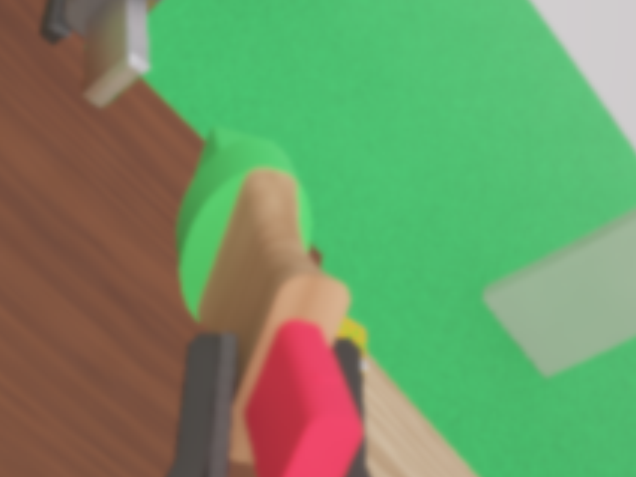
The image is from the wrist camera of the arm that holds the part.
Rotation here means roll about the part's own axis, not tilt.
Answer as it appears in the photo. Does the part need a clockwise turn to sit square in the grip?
no
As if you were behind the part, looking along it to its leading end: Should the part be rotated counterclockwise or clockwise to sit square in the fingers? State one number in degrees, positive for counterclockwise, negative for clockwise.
18.1
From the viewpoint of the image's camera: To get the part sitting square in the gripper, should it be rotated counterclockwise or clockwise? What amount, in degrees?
counterclockwise, 18.1°
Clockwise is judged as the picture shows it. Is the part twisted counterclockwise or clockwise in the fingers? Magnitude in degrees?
clockwise, 18.1°
